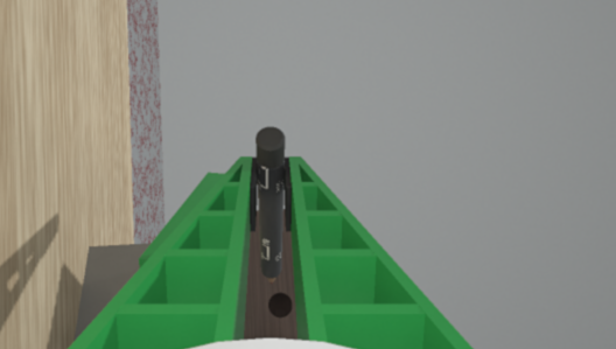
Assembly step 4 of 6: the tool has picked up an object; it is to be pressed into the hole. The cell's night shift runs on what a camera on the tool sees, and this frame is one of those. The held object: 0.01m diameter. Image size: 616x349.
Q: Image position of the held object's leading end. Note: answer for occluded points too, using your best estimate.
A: (271, 282)

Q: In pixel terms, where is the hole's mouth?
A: (280, 305)

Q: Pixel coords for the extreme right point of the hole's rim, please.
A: (292, 305)

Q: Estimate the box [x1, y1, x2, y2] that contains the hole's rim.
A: [268, 292, 292, 317]

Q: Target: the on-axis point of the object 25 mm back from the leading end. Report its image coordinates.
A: (271, 263)

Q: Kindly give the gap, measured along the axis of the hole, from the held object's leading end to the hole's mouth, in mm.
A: 45

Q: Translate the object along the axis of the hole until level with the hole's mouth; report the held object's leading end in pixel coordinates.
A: (271, 308)

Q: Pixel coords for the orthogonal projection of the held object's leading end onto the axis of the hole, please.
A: (281, 278)

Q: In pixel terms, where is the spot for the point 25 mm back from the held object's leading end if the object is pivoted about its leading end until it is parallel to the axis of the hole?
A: (271, 265)

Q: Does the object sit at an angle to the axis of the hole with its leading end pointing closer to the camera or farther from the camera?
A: closer

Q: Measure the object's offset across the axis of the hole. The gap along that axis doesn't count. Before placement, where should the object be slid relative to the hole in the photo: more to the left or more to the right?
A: It should be slid more to the right.

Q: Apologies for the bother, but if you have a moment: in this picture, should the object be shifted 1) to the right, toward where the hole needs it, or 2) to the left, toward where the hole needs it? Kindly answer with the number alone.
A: 1

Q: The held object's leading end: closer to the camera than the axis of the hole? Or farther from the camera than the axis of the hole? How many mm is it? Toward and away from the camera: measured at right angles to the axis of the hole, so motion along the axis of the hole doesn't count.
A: 2 mm closer

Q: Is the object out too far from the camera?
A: No
